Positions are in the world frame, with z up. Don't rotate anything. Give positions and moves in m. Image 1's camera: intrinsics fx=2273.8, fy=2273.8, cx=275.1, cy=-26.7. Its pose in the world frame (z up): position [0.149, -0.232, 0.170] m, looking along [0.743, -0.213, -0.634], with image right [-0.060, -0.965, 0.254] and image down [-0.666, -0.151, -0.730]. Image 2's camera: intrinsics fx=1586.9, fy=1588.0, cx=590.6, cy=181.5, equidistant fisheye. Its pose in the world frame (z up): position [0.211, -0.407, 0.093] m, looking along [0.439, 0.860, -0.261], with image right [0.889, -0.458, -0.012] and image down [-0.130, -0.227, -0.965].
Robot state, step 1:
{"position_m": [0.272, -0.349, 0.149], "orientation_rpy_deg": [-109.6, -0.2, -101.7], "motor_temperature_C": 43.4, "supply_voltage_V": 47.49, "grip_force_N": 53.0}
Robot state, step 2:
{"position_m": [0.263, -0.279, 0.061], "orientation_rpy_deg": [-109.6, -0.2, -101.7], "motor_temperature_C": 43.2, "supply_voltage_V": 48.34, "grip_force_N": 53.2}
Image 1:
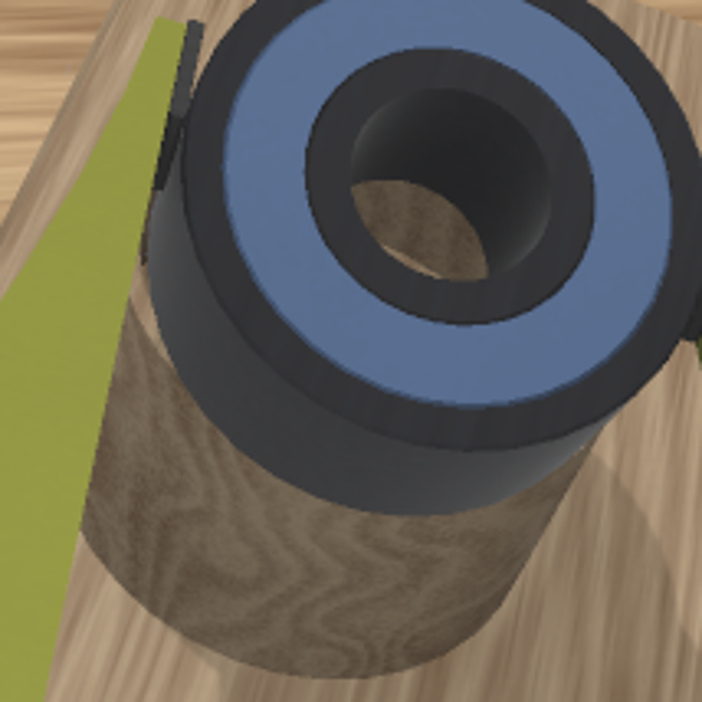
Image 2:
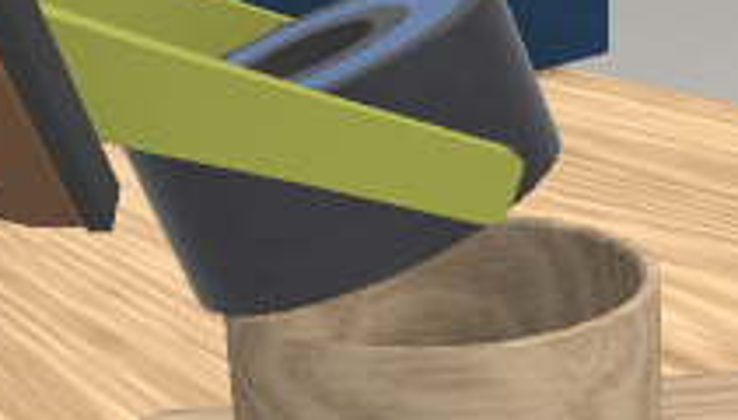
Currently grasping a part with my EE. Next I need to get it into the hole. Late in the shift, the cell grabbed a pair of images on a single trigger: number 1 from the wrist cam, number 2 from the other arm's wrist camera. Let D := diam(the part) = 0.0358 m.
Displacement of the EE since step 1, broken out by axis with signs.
[-0.009, 0.070, -0.088]
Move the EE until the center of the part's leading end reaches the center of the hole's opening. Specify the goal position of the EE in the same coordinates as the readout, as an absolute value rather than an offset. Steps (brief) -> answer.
Now at [0.263, -0.279, 0.061]
Move by [0.006, -0.001, -0.006]
x: 0.263 + 0.006 = 0.269
y: -0.279 - 0.001 = -0.280
z: 0.061 - 0.006 = 0.055
Final answer: [0.269, -0.280, 0.055]
